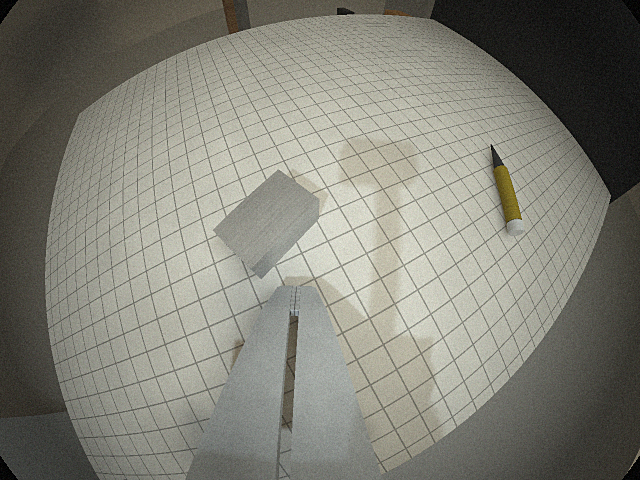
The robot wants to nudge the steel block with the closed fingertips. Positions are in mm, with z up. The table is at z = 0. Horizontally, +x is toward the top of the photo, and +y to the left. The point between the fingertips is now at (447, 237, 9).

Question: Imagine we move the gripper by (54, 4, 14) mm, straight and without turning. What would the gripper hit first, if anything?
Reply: The steel block

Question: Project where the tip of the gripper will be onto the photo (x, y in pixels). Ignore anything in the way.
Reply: (291, 189)

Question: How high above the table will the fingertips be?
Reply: 23 mm
